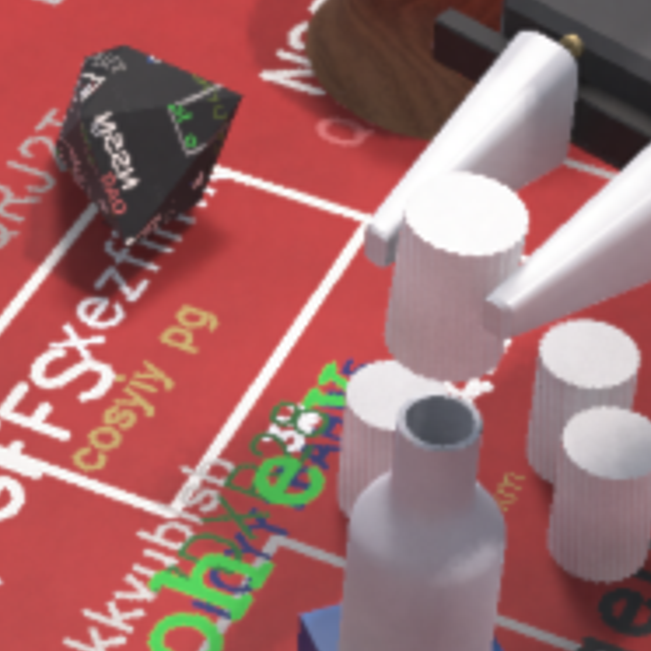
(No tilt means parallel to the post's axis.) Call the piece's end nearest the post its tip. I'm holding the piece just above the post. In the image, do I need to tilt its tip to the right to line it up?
Yes

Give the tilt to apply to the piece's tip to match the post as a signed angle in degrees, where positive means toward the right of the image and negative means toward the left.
+3°

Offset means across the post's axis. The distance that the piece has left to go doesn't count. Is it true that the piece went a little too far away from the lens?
No
